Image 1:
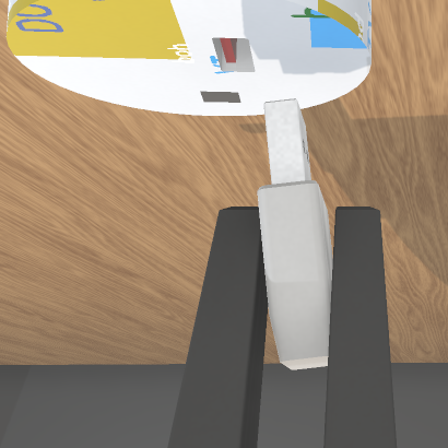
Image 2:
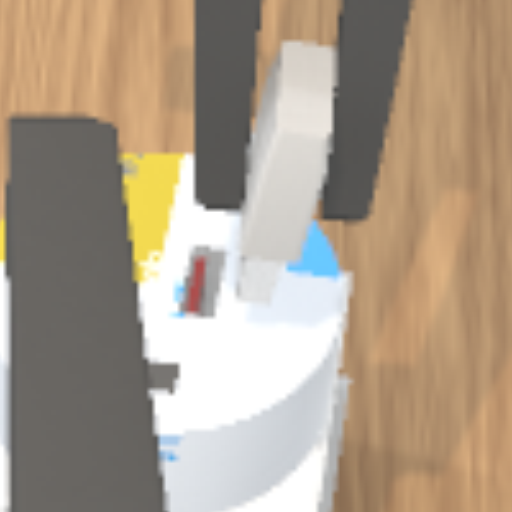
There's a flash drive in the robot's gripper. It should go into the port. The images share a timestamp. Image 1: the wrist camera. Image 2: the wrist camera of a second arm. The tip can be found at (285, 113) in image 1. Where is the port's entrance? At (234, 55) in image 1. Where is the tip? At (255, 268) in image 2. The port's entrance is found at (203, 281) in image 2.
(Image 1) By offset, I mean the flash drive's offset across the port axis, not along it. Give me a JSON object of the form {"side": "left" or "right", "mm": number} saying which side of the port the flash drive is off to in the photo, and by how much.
{"side": "right", "mm": 7.1}

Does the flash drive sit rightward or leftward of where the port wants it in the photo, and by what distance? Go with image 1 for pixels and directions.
Rightward, 7.1 mm

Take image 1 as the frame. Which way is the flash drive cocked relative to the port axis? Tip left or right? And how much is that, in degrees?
left, 7°

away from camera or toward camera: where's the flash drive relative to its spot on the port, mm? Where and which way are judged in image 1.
away from camera, 2.2 mm
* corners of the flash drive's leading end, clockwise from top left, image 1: (263, 101), (296, 97), (305, 124), (274, 128)
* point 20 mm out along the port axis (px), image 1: (229, 198)
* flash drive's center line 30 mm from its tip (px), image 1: (307, 328)
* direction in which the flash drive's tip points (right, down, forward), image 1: [-0.12, -0.98, 0.17]
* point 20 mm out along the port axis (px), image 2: (210, 179)
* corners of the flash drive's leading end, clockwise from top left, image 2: (241, 231), (275, 236), (269, 307), (234, 301)
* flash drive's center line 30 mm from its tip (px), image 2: (299, 114)
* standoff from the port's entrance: 7.2 mm
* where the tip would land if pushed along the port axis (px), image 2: (251, 304)
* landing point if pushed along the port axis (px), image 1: (286, 64)

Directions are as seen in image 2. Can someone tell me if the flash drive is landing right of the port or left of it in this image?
It's landing right of it.
